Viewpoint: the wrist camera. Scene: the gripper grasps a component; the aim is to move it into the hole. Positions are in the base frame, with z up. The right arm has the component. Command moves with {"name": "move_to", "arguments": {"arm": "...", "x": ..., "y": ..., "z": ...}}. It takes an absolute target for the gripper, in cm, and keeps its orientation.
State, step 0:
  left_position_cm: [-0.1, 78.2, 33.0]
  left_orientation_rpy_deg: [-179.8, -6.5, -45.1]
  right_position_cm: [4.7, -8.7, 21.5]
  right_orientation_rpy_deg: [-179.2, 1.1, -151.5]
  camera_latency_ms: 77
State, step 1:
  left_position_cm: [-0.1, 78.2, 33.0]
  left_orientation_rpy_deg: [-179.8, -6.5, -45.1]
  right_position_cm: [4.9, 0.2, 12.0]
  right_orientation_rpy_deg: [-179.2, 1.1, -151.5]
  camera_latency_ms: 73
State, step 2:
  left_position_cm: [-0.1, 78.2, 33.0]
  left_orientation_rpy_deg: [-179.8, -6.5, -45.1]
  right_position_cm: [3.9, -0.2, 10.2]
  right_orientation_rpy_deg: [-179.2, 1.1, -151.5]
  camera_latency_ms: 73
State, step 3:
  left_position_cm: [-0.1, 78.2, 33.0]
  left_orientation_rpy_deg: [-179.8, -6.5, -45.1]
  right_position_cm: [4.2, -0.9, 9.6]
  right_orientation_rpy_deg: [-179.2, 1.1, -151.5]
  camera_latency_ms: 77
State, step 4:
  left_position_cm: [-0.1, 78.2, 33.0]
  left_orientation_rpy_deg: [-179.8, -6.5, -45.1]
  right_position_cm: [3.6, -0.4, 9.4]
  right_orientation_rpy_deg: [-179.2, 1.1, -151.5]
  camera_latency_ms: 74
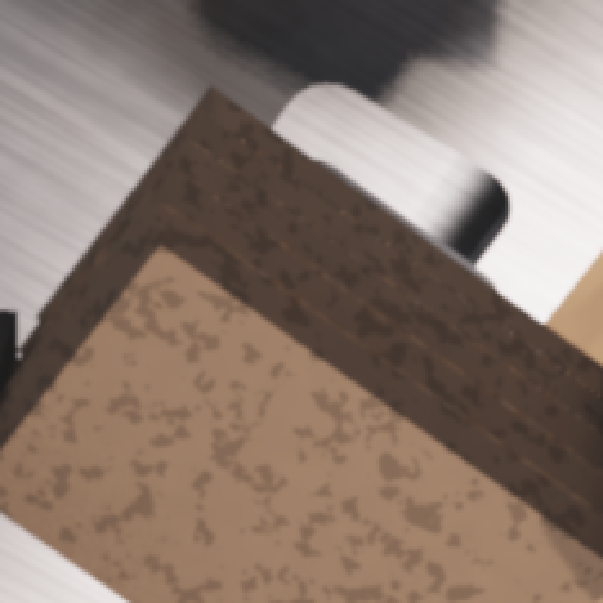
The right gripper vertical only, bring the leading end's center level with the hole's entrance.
{"name": "move_to", "arguments": {"arm": "right", "x": 3.6, "y": -0.4, "z": 7.7}}
